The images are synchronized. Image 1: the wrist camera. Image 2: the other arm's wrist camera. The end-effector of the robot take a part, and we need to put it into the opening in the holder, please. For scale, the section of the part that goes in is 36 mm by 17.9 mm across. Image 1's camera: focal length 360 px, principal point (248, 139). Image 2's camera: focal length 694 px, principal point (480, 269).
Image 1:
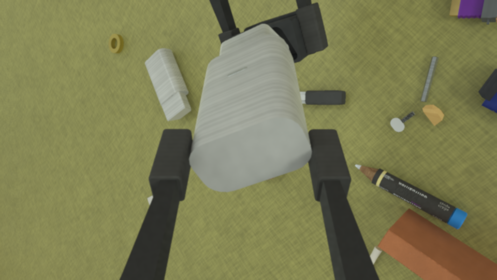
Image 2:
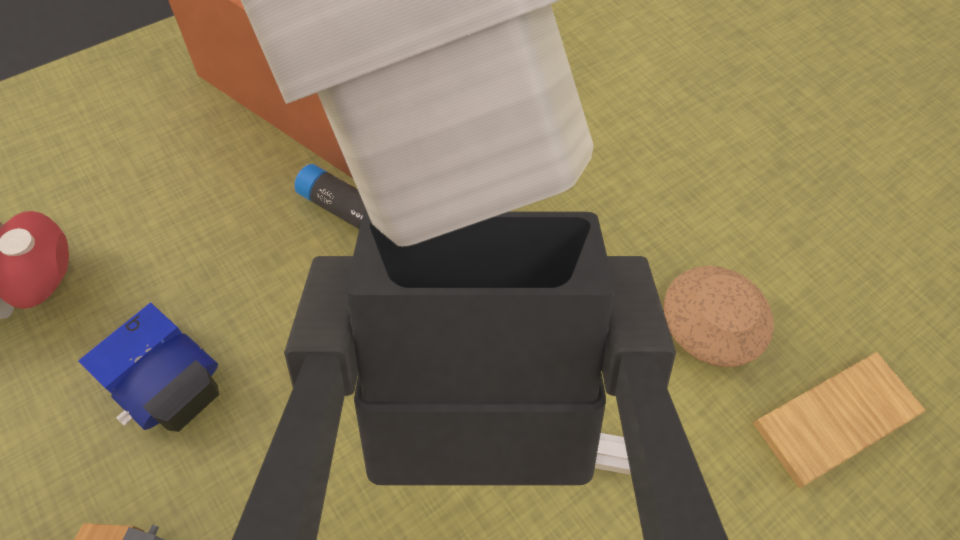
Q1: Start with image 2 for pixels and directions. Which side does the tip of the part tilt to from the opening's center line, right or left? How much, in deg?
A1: 20° right

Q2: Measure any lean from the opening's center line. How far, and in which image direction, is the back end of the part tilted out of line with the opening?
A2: 20° to the left

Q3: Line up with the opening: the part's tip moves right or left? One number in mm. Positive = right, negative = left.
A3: -0.7

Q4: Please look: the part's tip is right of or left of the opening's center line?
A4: Right

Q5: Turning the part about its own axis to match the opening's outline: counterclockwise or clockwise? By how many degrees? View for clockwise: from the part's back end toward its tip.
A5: 4° clockwise

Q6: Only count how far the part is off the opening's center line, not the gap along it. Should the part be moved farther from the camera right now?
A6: Yes

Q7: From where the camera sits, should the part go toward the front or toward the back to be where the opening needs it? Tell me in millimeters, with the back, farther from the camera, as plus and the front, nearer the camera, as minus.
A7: +4.0 mm

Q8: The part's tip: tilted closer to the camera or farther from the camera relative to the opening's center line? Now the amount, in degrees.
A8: 20° closer

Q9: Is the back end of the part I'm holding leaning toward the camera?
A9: No.
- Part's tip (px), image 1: (250, 47)
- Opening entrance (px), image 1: (262, 49)
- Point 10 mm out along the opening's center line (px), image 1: (254, 54)
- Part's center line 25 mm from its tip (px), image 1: (250, 70)
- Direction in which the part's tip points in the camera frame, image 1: [0.00, -0.63, 0.78]
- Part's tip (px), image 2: (484, 204)
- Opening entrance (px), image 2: (480, 250)
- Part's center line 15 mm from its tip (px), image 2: (448, 104)
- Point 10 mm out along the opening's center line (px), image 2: (480, 196)
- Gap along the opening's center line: 11.2 mm
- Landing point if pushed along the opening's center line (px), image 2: (484, 265)
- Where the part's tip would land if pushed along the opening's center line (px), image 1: (259, 42)

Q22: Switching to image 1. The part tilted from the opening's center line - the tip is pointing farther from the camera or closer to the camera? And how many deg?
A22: 17° farther

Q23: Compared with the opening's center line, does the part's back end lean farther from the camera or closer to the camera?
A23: Closer
